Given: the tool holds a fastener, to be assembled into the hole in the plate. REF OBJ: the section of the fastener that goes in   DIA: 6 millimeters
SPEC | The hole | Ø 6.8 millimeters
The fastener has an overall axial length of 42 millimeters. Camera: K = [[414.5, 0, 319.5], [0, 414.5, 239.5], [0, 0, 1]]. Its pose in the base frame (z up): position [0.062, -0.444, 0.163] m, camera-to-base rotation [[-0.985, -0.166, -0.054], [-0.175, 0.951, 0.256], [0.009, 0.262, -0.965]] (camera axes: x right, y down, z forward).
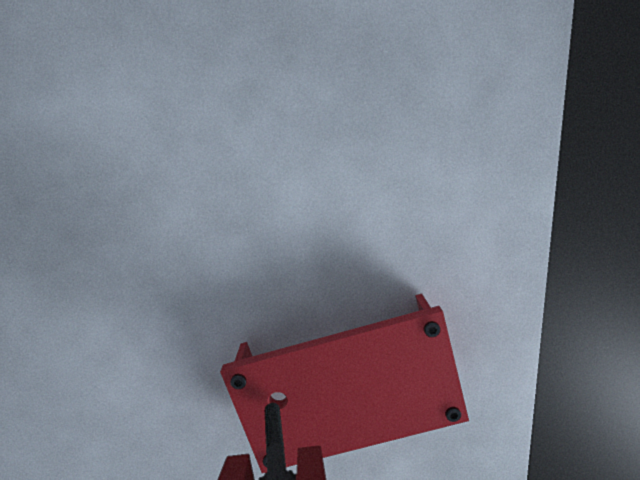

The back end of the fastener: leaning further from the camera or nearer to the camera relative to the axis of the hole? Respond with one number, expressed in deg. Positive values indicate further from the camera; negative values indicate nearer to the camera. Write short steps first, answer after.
If it were straight, the fastener would be seen about 38° from end-on
It's seen about 35° from end-on
Its back end leans 38 - 35 = 3° nearer to the camera, so its tip points further from the camera
Final answer: -3
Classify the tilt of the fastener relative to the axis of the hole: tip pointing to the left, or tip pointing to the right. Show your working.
Tip at (272,409)
30 mm back along its center line: (276,470)
If it were straight, that would be at (261,474)
The difference has a component of 14.2 px to the right
At about 3.3 px/mm, that's 14.2 / 3.3 = 4.3 mm
Its back end leans asin(4.3 / 30) = 8° that way, so its tip points to the left
Final answer: Left
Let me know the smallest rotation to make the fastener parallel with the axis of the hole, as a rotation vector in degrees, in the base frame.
[-3, 8, 0]
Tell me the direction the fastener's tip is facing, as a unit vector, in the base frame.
[0.14, 0.06, -0.99]
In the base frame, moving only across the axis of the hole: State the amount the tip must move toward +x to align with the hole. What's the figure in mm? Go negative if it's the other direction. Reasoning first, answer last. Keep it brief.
Move to the right ≈ 1.6 mm, along [-1.00, -0.02, 0.00]
Move further from the camera ≈ -1.1 mm, along [-0.02, 1.00, 0.00]
x: 1.6 × -1.0 + -1.1 × -0.02 = -1.6 mm
Final answer: -1.6
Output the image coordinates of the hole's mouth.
(277,400)
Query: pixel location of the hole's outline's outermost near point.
(278,393)
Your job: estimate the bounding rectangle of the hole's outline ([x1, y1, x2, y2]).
[268, 393, 286, 408]
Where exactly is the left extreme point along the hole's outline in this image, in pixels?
(268,399)
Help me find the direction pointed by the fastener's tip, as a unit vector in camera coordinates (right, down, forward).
[-0.16, -0.23, 0.96]
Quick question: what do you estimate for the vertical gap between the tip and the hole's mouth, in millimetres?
3.8
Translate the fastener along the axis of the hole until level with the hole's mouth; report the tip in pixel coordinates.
(273,402)
